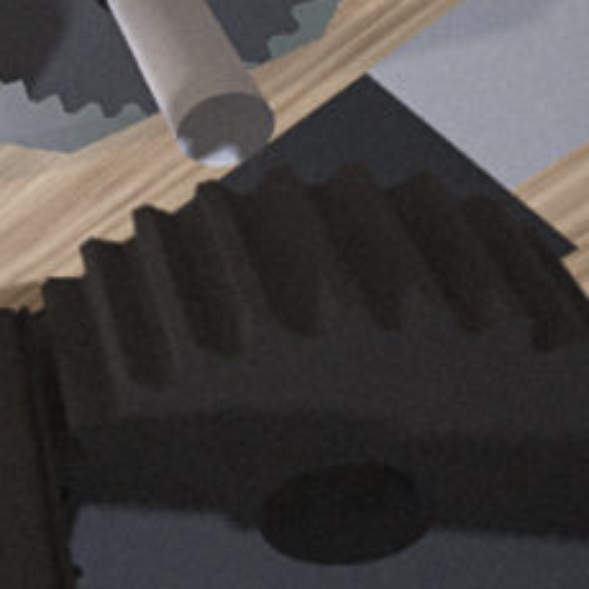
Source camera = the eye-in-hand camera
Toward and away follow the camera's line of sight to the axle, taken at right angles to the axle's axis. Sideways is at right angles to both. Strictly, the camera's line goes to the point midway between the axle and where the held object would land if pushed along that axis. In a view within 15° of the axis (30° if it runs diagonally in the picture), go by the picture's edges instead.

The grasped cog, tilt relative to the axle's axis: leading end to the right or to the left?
right
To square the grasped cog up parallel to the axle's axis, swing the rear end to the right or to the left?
right
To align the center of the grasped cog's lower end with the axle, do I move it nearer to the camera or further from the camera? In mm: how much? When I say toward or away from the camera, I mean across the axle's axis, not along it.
nearer, 3.5 mm
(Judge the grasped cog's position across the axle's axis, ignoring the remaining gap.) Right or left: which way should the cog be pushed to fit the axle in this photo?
It should be pushed to the right.
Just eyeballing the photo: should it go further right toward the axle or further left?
It should go further right.
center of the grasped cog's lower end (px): [282, 363]
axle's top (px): [225, 129]
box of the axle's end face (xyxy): [177, 92, 275, 166]
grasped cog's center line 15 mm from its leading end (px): [342, 507]
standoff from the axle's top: 27.9 mm
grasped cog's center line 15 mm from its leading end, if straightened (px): [352, 507]
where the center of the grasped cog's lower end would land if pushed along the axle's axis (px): [187, 168]
